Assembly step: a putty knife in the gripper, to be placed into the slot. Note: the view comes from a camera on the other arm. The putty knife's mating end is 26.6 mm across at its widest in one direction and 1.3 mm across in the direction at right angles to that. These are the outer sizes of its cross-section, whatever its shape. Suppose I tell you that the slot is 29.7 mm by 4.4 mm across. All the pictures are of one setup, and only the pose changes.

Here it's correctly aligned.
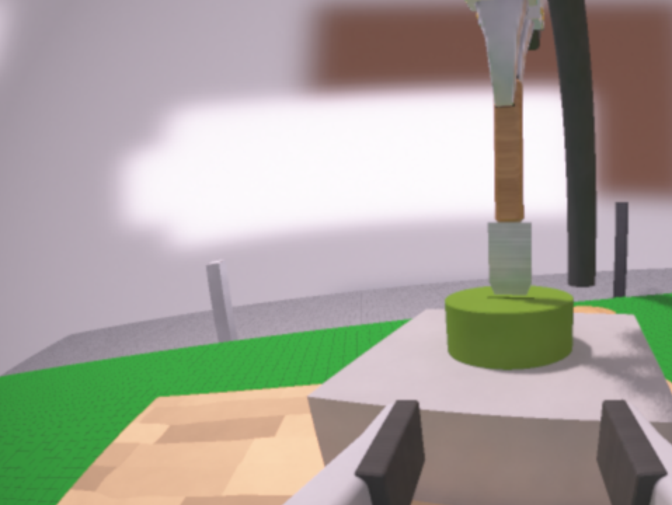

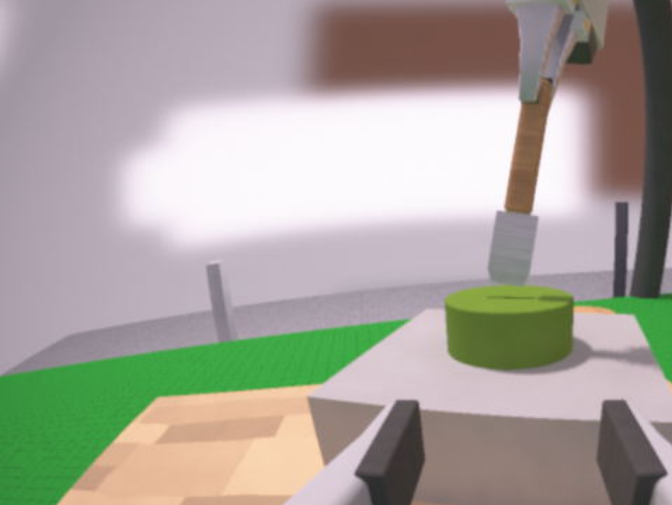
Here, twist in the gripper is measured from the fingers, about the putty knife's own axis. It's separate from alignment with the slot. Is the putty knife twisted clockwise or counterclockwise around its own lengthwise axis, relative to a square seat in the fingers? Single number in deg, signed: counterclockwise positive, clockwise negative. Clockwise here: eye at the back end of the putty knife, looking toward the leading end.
11
